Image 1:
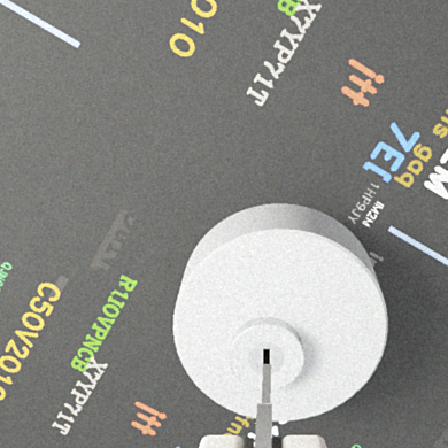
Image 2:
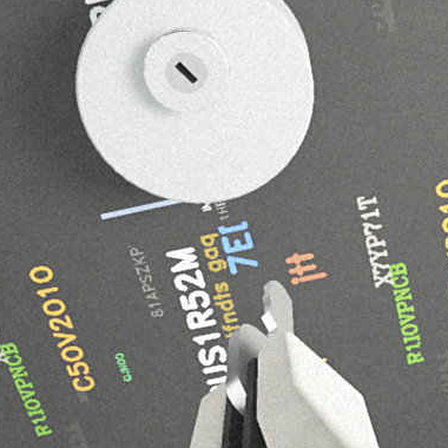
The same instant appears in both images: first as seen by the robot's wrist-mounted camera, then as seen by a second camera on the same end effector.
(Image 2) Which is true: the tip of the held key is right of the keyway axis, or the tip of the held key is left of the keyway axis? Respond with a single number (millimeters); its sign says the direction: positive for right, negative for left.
36
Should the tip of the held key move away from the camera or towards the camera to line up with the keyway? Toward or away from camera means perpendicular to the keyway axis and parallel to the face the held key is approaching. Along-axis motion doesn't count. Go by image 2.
towards
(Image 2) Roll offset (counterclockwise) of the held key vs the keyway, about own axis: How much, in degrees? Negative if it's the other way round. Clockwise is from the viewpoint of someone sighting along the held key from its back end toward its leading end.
0
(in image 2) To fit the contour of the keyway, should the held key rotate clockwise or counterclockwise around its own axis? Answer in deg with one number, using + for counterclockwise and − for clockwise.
0
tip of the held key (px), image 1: [267, 372]
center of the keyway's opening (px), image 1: [266, 358]
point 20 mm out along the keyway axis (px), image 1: [266, 386]
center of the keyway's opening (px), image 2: [186, 73]
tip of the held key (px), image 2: [276, 286]
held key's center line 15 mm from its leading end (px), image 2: [277, 319]
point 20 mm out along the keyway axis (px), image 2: [178, 88]
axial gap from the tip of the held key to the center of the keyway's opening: 85 mm
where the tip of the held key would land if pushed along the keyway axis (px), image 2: [277, 162]
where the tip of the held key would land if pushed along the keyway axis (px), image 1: [267, 249]
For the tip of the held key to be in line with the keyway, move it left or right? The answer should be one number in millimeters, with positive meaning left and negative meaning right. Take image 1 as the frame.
0
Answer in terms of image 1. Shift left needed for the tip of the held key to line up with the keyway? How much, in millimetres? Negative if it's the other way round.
0
